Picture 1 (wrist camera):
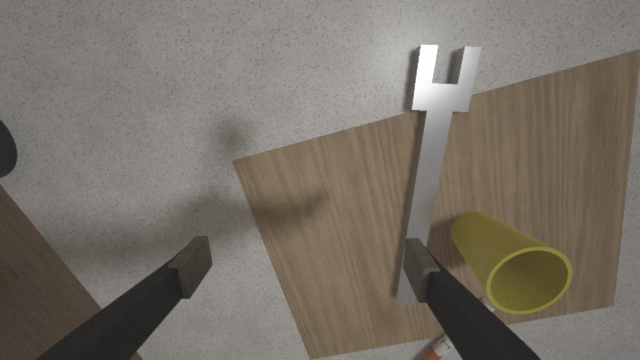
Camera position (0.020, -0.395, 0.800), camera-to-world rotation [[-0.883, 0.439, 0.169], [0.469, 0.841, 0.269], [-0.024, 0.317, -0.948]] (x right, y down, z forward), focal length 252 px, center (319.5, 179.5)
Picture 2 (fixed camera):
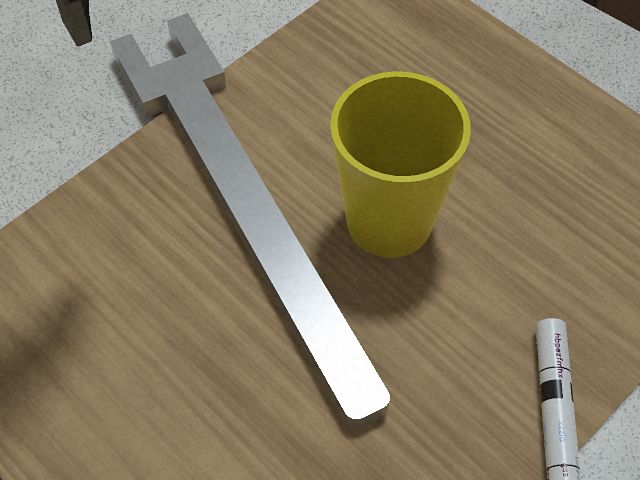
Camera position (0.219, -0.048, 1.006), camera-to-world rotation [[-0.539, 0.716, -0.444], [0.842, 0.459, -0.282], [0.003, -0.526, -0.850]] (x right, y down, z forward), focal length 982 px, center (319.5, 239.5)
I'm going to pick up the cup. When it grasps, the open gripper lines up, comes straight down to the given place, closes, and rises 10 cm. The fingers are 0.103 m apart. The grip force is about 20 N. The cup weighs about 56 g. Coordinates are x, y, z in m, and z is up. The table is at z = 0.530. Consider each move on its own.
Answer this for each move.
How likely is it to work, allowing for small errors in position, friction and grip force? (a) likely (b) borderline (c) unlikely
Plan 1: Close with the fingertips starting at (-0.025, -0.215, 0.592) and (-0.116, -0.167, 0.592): a
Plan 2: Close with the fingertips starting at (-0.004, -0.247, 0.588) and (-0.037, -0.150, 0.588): c
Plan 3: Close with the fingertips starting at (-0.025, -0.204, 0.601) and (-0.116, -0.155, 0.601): a
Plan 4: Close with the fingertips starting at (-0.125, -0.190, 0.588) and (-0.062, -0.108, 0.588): c
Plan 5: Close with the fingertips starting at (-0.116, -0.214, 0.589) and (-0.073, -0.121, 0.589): c
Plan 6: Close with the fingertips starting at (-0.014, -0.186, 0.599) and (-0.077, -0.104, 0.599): c
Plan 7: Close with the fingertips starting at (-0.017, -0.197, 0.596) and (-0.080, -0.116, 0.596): b
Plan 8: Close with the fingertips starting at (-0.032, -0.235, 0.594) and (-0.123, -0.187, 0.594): c
